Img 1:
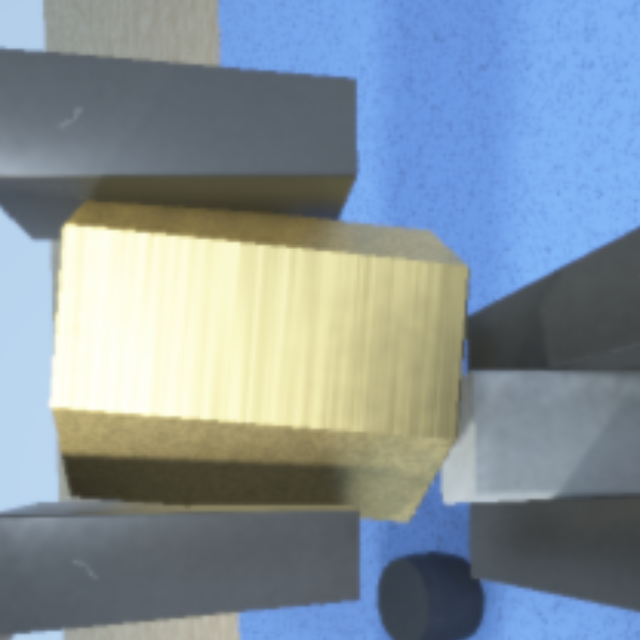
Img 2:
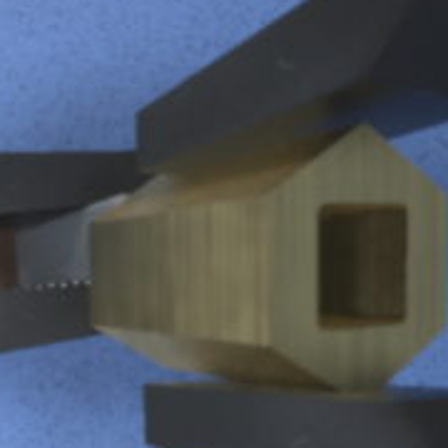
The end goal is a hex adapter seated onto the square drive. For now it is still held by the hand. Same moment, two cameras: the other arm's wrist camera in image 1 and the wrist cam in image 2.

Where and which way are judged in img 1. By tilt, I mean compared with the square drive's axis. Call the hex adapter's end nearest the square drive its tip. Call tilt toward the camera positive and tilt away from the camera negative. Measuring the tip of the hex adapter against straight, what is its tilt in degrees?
-2°
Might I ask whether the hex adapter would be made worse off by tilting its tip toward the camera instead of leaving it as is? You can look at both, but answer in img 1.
No
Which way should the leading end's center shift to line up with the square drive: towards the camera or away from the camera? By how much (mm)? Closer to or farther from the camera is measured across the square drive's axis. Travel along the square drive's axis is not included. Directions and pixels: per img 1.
away, 1 mm
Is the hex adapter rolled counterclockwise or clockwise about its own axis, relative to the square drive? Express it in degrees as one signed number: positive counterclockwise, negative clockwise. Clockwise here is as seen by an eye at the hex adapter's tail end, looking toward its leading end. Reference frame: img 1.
-2
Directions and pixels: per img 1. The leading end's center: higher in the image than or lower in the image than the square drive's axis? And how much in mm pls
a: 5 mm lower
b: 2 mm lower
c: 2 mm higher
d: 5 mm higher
d
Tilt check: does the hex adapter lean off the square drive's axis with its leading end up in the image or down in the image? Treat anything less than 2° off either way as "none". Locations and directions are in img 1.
down
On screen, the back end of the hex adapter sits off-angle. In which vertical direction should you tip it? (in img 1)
Down
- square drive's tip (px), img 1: (456, 441)
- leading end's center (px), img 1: (423, 376)
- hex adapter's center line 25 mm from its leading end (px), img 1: (93, 347)
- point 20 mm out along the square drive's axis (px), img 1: (201, 444)
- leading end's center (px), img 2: (160, 271)
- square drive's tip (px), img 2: (149, 233)
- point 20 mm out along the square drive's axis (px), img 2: (287, 199)
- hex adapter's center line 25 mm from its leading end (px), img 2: (353, 266)
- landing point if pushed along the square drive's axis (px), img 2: (145, 274)
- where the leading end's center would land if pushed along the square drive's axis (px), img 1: (460, 376)
